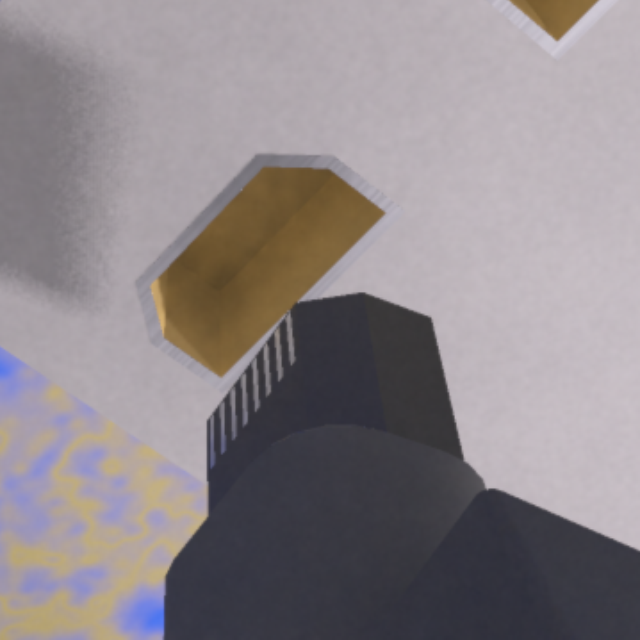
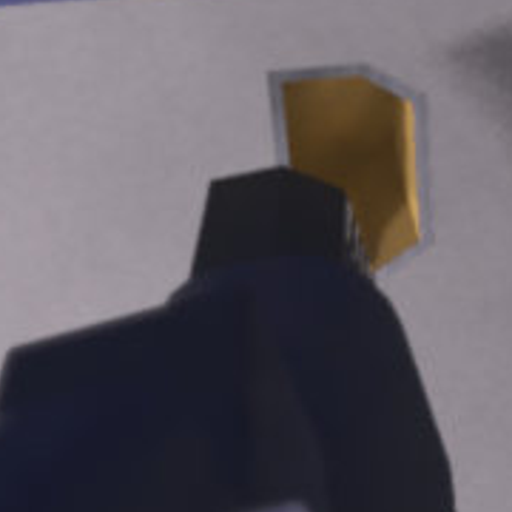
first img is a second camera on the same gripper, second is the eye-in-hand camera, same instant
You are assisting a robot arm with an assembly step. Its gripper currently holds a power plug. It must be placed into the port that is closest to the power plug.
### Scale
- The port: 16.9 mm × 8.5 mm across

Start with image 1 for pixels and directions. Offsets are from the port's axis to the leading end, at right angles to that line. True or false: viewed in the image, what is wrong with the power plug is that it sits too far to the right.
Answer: True
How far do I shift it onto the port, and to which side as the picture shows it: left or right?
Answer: 2.5 mm to the left
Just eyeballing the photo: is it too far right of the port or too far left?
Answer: It's too far right.
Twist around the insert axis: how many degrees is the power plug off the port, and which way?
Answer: 13°, counterclockwise
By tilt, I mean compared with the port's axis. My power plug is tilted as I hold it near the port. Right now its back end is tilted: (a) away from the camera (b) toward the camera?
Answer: a
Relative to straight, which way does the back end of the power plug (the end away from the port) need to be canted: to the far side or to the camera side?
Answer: Camera side
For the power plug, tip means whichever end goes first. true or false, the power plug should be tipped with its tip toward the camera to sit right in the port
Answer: false
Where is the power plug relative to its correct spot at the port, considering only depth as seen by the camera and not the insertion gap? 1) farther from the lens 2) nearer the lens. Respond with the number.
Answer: 1
